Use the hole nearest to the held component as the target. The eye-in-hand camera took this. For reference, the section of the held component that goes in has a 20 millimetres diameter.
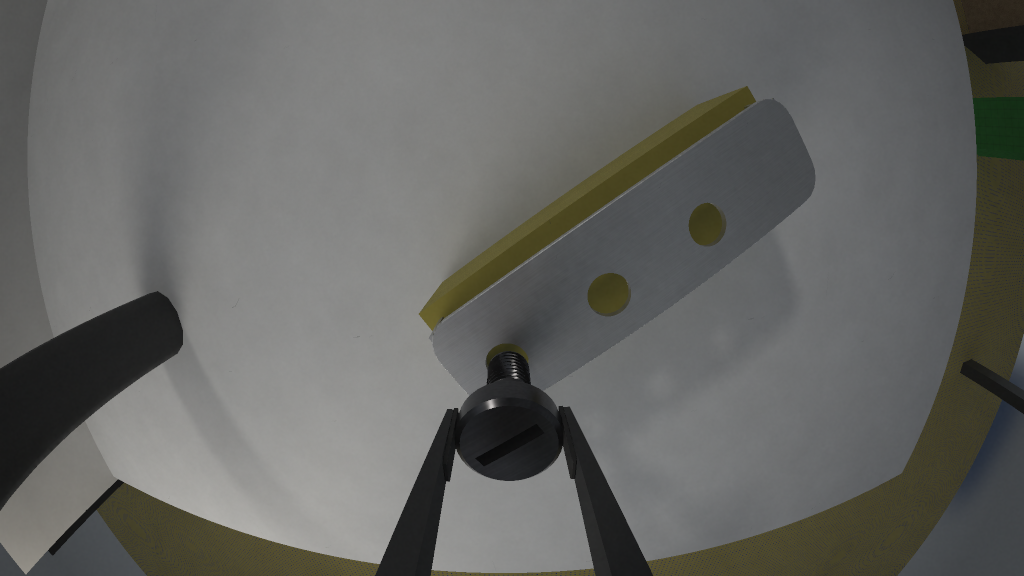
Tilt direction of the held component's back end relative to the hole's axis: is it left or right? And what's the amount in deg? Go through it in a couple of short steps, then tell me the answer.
Tip at x=508, y=368
50 mm back along its center line: x=509, y=431
If it were straight, that would be at x=505, y=431
The difference has a component of 3.9 px right
At about 2.77 px/mm, that's 3.9 / 2.77 = 1.4 mm
Its back end leans asin(1.4 / 50) = 2° that way, so its tip points left
=> right, 2°
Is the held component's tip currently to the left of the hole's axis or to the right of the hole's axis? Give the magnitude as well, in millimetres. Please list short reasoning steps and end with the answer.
Tip at x=508, y=368, hole at x=507, y=362
Gap along the axis ≈ 5.5 mm
Pushed straight in, it lands at x=508, y=363
Its miss has a component of 1.8 px right
Scale that way ≈ 2.04 px/mm
Offset = 1.8 / 2.04 = 0.9 mm
=> right, 0.9 mm
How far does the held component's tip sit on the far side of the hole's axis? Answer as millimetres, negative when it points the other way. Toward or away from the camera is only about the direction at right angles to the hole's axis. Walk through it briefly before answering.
Tip at x=508, y=368, hole at x=507, y=362
Gap along the axis ≈ 5.5 mm
Pushed straight in, it lands at x=508, y=363
Its miss has a component of 0.4 px to the far side
Scale that way ≈ 1.81 px/mm
Offset = 0.4 / 1.81 = 0.2 mm
=> 0.2
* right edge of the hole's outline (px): x=528, y=364
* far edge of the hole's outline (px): x=506, y=381
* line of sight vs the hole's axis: 27°
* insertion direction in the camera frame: [0.02, -0.27, 0.96]
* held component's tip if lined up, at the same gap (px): x=506, y=368
